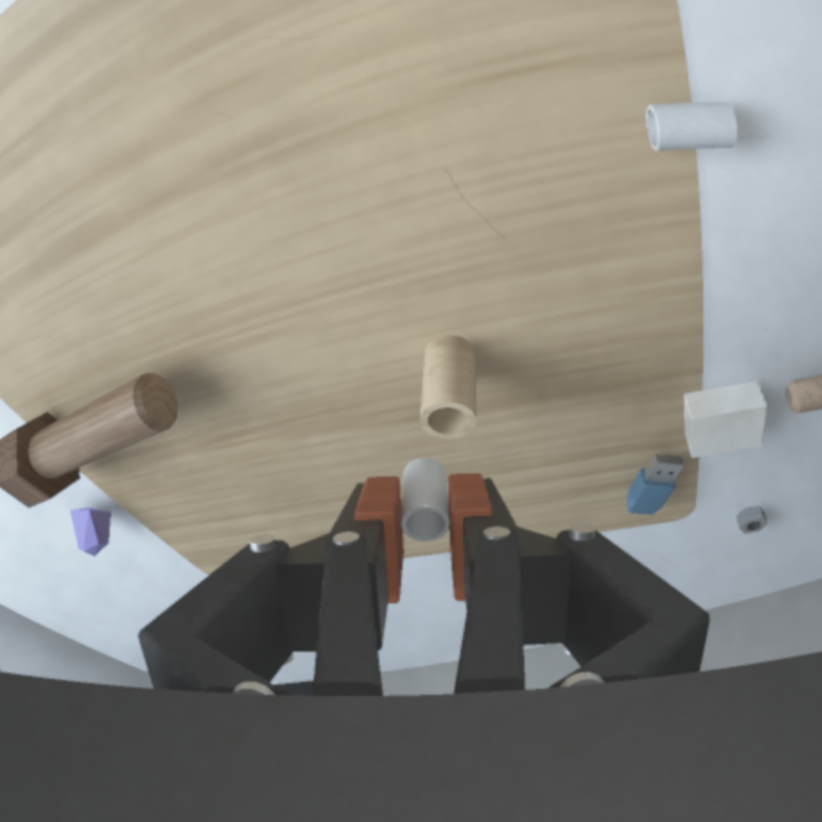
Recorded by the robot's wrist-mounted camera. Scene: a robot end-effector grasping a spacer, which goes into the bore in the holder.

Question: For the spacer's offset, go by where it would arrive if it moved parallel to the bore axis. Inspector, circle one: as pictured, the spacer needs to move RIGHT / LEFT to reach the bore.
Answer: Right

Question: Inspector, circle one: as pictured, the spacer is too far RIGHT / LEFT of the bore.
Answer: Left

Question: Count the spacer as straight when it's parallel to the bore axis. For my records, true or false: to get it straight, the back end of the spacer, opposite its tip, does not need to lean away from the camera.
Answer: False

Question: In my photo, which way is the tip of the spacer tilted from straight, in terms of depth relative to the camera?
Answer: Away from the camera

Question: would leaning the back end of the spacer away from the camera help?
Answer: yes

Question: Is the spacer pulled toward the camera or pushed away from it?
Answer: pulled

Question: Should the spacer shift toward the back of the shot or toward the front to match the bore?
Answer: Toward the back

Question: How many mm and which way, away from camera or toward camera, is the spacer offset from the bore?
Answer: 2.9 mm toward the camera.

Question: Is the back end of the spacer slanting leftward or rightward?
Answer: It slants rightward.

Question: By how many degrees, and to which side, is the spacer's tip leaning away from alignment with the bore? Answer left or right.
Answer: 3 degrees, left
